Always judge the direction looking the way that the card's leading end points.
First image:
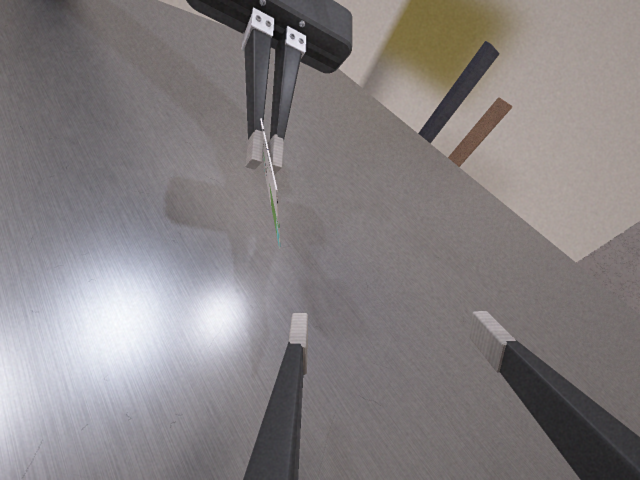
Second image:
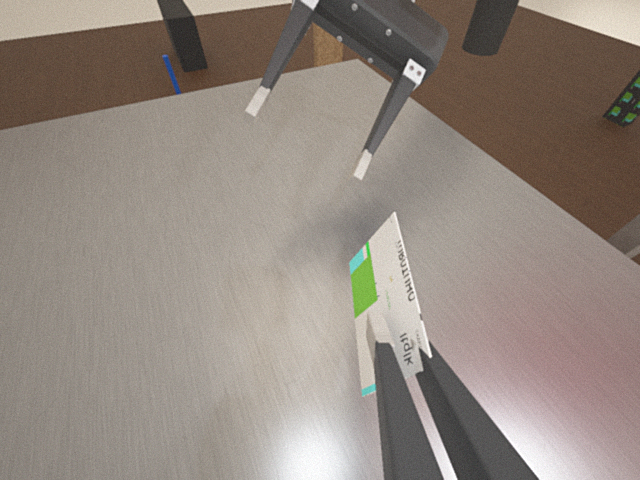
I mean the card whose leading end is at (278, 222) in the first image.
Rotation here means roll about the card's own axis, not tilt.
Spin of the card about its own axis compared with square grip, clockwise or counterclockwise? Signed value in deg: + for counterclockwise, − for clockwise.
-24
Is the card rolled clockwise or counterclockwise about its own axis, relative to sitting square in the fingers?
Clockwise
